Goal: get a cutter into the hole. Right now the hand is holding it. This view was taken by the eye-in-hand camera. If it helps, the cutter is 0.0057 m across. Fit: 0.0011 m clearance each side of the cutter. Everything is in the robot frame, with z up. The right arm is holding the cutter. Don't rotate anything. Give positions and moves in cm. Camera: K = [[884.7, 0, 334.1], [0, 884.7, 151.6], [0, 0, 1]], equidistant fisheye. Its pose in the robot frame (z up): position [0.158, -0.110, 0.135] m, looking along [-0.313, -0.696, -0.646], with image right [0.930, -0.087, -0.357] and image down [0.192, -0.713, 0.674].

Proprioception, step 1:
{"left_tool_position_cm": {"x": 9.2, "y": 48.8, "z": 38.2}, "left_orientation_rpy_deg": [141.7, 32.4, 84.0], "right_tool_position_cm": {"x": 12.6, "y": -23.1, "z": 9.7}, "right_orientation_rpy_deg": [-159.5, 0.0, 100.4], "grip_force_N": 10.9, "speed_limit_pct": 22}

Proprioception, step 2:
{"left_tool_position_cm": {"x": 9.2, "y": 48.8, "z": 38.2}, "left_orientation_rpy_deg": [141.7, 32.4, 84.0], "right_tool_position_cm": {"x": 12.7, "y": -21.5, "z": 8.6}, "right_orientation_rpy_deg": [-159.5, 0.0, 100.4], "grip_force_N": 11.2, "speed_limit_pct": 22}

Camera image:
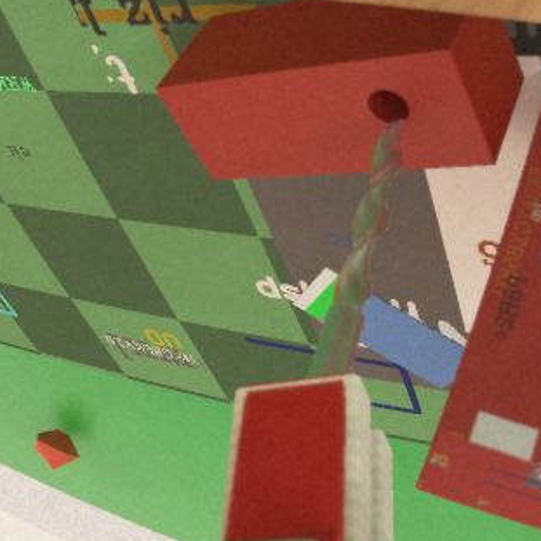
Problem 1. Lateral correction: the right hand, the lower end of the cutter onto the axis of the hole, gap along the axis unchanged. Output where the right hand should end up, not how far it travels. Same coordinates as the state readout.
{"x": 12.5, "y": -21.2, "z": 8.6}
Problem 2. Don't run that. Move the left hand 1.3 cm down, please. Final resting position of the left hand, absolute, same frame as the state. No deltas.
{"x": 9.2, "y": 48.8, "z": 36.9}
